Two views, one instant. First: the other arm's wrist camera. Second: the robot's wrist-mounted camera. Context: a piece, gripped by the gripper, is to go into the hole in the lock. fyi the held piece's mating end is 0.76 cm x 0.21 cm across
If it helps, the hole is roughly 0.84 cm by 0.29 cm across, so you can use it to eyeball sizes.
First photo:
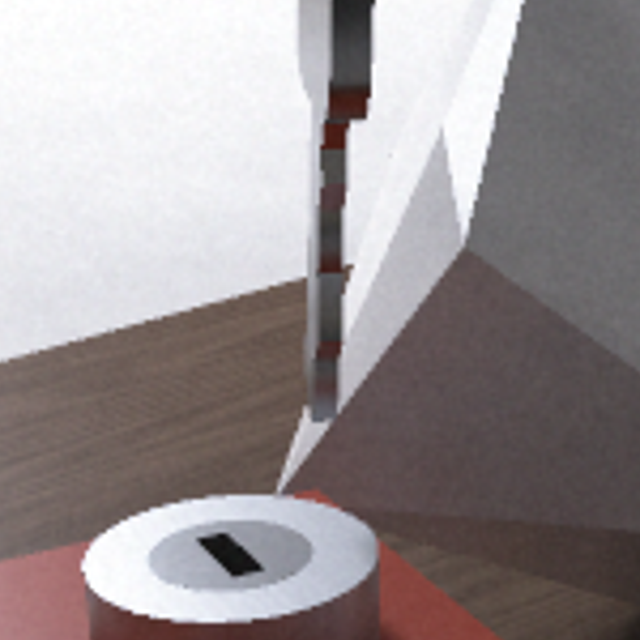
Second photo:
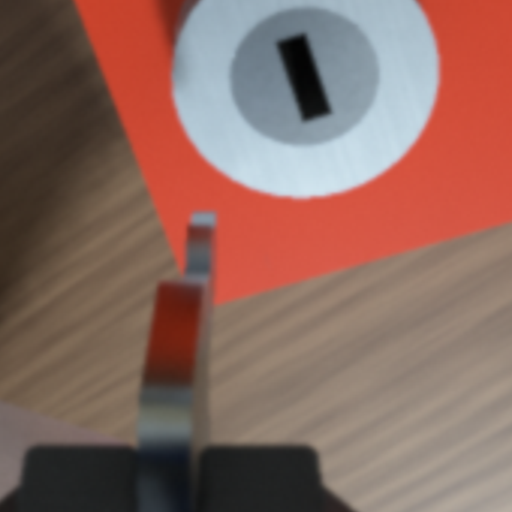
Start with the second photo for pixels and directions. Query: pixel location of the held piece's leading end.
(205, 222)
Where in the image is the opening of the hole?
(304, 78)
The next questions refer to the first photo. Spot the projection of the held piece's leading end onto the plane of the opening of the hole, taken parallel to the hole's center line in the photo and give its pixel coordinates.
(324, 490)
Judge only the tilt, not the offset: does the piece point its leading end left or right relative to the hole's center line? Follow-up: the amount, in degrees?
Left, 3°
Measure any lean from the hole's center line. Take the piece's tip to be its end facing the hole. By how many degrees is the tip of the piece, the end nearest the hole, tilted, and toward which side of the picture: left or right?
3° to the left
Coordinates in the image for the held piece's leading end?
(322, 416)
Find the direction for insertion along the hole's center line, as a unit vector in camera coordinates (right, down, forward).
[0.10, 0.86, 0.50]
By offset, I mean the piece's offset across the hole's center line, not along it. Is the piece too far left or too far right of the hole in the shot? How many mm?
Right, 8 mm
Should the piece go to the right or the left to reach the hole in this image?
The left
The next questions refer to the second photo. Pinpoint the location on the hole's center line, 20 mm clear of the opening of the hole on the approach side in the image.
(322, 168)
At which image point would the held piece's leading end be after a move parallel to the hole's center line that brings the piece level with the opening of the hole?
(205, 189)
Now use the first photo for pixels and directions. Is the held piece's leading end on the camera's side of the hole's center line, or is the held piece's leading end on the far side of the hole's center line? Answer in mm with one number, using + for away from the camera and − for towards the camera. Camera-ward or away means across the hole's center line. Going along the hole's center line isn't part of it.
12
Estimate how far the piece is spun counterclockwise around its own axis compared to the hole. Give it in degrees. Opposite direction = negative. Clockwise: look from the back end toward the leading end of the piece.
-17
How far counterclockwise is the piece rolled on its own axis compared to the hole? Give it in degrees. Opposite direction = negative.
-17
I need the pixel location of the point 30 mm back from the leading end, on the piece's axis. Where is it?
(332, 53)
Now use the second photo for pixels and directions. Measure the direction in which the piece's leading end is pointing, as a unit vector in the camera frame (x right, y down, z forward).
[0.13, -0.34, 0.93]
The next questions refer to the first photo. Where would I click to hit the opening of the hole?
(229, 554)
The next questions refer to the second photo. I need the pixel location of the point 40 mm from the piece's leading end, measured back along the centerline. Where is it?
(174, 500)
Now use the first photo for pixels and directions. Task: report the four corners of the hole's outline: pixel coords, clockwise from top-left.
(194, 539), (226, 532), (266, 570), (233, 578)
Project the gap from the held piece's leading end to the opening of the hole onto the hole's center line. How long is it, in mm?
7 mm
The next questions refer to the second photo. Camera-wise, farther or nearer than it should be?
Farther
